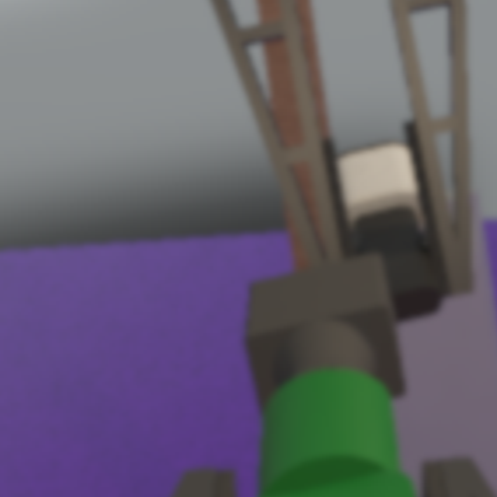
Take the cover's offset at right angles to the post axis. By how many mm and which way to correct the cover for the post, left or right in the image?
11.9 mm right

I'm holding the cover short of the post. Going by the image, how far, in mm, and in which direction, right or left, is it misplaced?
11.9 mm, left

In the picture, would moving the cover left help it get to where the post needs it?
No

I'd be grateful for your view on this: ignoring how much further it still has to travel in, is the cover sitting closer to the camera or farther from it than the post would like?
closer

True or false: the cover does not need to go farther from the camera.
False
